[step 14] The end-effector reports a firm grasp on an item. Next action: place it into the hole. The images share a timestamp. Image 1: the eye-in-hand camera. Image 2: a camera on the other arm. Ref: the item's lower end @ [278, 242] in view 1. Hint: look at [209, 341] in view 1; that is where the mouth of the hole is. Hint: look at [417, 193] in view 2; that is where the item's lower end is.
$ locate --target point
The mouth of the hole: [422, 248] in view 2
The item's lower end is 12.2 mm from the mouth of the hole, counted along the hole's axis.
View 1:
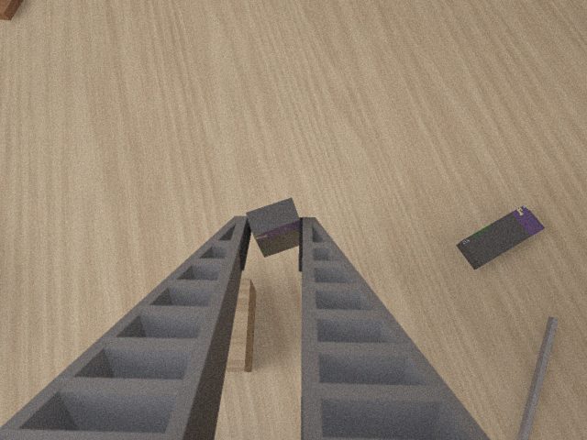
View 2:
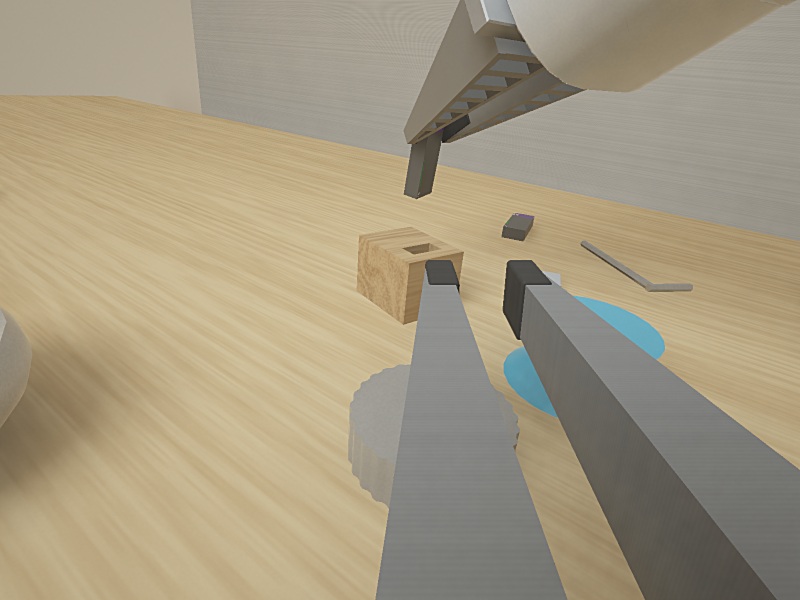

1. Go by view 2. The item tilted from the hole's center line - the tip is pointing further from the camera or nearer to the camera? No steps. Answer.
further
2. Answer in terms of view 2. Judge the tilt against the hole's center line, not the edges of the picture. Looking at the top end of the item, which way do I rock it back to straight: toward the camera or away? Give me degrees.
Away from the camera, 5°
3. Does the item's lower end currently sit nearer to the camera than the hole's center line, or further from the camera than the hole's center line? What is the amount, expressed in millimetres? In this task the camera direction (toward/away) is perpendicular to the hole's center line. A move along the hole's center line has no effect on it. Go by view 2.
47 mm further
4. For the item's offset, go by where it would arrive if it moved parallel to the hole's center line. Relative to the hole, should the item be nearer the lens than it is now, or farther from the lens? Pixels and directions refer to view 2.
Nearer
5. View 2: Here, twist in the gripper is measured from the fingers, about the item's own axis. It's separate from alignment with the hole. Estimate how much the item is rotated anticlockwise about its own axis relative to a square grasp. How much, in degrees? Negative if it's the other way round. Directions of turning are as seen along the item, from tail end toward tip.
20
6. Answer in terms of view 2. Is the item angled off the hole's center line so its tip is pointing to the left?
yes
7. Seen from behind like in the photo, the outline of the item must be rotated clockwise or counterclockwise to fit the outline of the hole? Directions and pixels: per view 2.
clockwise
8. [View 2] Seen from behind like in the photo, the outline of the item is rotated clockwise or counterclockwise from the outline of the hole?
counterclockwise
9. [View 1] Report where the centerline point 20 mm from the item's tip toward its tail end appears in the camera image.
[276, 231]
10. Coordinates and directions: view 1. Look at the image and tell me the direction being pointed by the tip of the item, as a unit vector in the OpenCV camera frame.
[0.01, 0.26, 0.97]
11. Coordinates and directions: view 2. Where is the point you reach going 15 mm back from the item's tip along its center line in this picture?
[422, 165]
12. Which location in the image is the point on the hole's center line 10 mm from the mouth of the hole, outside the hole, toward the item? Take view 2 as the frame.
[424, 226]
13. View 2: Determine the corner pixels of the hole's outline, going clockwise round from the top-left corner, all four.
[401, 248], [429, 242], [442, 249], [413, 254]
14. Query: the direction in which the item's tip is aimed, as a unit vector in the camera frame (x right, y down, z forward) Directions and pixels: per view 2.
[-0.15, 0.83, 0.53]
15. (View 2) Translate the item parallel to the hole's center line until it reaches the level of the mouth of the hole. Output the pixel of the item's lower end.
[415, 217]
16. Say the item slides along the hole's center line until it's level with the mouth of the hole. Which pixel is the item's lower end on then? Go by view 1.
[279, 251]
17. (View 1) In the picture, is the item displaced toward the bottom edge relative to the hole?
No
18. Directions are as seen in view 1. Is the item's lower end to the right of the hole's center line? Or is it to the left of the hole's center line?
right
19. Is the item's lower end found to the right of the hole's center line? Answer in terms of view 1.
yes
